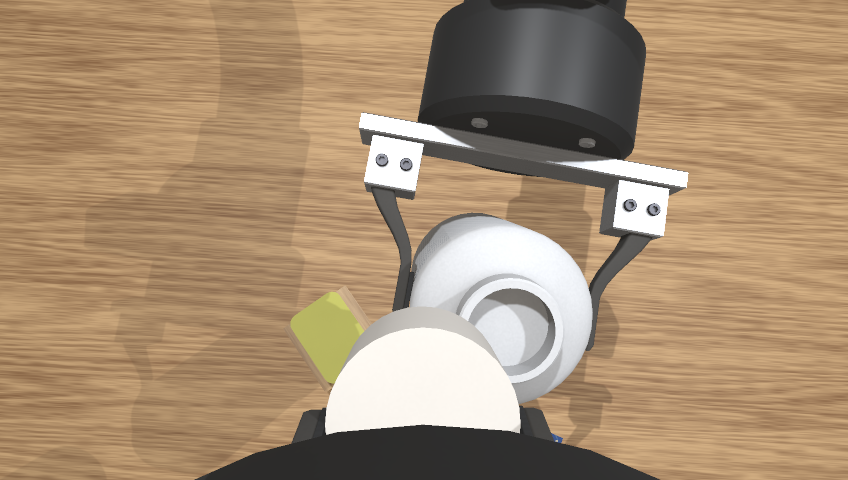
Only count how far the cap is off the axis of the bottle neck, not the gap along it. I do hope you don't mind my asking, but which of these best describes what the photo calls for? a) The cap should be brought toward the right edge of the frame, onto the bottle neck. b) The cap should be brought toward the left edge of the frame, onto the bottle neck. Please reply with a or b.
a
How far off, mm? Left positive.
25.4 mm
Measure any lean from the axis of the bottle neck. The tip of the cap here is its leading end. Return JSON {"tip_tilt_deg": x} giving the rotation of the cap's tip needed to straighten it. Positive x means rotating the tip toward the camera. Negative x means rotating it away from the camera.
{"tip_tilt_deg": 2.8}
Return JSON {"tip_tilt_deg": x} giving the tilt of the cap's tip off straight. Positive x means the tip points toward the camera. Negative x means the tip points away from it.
{"tip_tilt_deg": -2.8}
